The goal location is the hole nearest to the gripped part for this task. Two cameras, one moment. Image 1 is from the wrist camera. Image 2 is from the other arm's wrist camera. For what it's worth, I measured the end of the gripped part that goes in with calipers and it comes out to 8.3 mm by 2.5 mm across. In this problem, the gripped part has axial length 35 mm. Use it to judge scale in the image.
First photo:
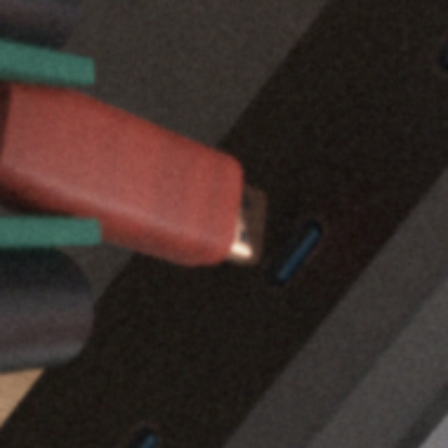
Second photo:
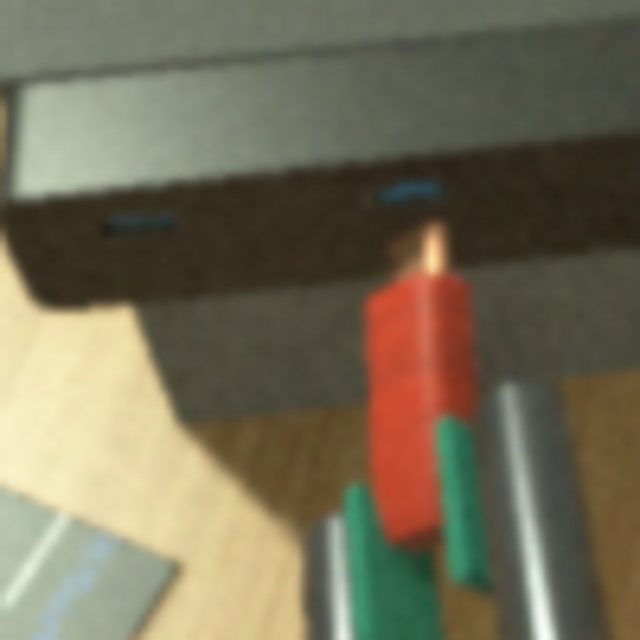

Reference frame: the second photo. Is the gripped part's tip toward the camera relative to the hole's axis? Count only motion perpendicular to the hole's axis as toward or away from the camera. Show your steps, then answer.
The second photo: tip at (416, 236), hole at (411, 196)
The first photo: tip at (256, 228), hole at (293, 253)
Let g be the gap along the axis, d the offset away from the second photo's camera, and s the offset to the right in the second photo
s ≈ 0.2 mm
In the second photo it looks 4.6 mm out along the axis: 0.81 g + 0.58 d = 4.6
In the first photo it looks -2.0 mm across the axis (down is positive): -0.56 d + 0.83 s = -2.0
Solving: g = 2.9 mm, d = 3.9 mm
So: No
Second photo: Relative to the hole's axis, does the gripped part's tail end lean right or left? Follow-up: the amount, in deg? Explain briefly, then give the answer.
Tip at (416, 236)
30 mm back along its center line: (428, 492)
If it were straight, that would be at (435, 475)
The difference has a component of 8.4 px left
At about 9.65 px/mm, that's 8.4 / 9.65 = 0.9 mm
Its tail end leans asin(0.9 / 30) = 2° that way, so its tip points right
So: Left, 2°
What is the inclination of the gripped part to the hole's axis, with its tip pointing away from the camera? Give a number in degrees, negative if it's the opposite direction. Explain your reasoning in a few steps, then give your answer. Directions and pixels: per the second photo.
Tip at (416, 236)
30 mm back along its center line: (428, 492)
If it were straight, that would be at (435, 475)
The difference has a component of 20.2 px away from the camera
At about 4.38 px/mm, that's 20.2 / 4.38 = 4.6 mm
Its tail end leans asin(4.6 / 30) = 9° that way, so its tip points toward the camera
So: -9
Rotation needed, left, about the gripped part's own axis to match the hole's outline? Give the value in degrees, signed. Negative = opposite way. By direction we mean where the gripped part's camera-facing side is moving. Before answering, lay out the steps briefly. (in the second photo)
Across its tip, its midline runs from (408, 233) to (424, 239)
Matched to the hole, that would run from (415, 231) to (417, 241)
So it's rolled about 43° left
So: -43
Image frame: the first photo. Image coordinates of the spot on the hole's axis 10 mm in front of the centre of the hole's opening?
(237, 243)
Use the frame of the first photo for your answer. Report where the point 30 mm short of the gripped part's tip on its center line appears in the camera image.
(27, 145)
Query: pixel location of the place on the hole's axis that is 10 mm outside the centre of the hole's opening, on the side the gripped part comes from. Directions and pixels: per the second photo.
(417, 270)
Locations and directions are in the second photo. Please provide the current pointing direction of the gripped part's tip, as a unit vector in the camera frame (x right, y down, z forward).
[-0.11, -0.86, 0.49]
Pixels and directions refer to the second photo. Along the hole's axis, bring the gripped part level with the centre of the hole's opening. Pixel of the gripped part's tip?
(414, 215)
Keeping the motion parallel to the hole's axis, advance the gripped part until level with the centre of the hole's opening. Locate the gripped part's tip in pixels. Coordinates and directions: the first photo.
(271, 231)
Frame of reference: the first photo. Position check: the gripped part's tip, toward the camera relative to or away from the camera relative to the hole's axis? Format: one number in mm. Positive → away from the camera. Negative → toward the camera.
3.3
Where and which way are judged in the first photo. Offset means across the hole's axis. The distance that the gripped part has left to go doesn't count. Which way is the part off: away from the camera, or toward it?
away
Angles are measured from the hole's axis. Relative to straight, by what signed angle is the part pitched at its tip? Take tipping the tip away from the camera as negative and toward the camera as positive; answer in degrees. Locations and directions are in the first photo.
+6°
